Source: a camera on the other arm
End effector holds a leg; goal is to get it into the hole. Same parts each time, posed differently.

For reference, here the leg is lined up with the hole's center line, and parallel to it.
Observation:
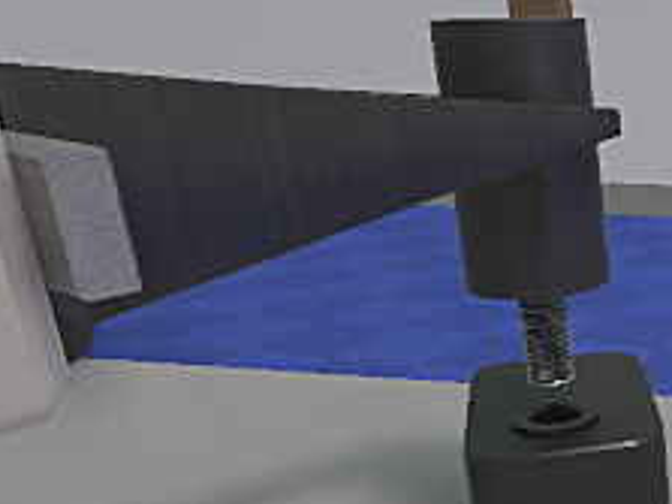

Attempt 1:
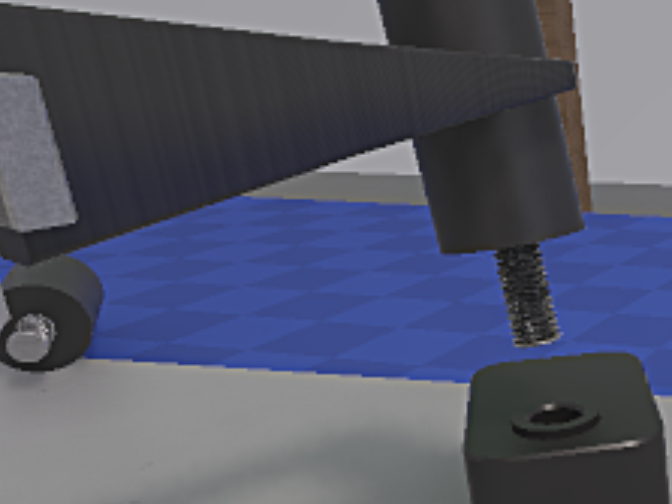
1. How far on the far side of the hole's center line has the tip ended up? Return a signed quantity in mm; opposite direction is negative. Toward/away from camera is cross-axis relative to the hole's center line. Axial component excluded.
-1.4
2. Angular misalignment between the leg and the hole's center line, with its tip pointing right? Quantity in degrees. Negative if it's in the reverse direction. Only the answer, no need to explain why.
5.9
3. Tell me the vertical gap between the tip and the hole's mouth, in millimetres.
16.9 mm

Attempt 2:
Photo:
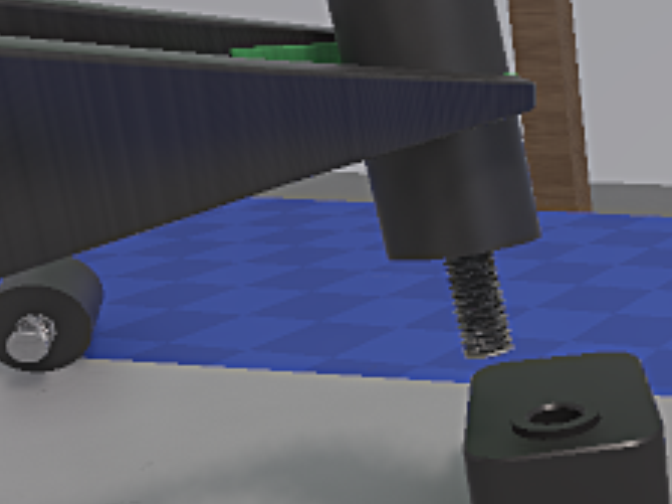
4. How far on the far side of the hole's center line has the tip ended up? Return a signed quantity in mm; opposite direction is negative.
-7.0
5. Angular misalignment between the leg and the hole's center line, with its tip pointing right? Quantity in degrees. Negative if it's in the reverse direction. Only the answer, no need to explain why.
4.1
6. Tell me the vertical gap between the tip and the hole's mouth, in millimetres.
17.5 mm
